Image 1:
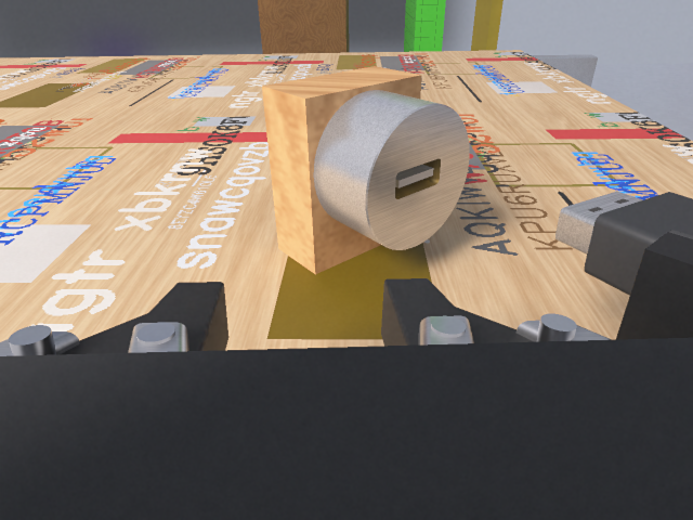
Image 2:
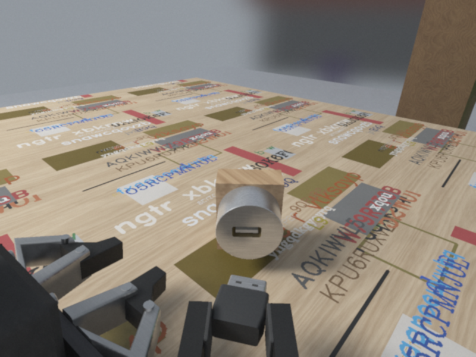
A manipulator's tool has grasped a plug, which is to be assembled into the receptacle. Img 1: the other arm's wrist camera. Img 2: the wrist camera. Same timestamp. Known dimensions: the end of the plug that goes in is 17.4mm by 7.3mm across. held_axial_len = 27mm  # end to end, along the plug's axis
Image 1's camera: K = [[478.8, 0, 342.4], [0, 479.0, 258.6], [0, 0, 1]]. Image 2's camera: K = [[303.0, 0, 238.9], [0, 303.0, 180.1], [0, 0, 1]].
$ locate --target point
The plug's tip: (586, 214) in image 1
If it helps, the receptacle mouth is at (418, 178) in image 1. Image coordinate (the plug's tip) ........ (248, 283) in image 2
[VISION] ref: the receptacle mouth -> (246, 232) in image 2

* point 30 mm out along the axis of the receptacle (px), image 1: (512, 214)
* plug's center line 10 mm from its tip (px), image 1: (631, 233)
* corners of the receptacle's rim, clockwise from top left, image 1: (396, 173), (441, 157), (438, 183), (394, 200)
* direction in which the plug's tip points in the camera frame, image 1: [-0.46, -0.42, 0.78]
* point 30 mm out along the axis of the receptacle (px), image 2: (246, 267)
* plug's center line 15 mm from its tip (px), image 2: (241, 308)
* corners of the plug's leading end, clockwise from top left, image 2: (230, 274), (267, 280), (266, 292), (230, 285)
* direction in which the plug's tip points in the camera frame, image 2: [0.23, -0.42, 0.88]
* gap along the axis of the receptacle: 46 mm
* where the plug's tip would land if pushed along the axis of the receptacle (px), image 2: (247, 224)
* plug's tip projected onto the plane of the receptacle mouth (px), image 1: (421, 158)

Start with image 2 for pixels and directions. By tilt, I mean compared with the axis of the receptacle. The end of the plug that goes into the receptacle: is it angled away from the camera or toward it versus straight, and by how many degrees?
Away from the camera, 3°

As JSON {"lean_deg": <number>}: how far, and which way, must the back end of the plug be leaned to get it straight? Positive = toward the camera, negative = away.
{"lean_deg": -3}

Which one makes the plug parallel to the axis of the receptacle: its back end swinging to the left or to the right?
right

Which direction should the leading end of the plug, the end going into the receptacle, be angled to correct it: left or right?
left

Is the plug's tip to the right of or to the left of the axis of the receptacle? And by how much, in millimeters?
right, 1 mm

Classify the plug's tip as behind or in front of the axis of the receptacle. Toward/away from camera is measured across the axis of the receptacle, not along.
in front

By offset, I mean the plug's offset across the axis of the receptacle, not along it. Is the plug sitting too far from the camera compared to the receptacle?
No

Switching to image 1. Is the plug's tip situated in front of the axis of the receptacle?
yes

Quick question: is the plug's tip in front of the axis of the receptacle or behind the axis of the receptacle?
in front
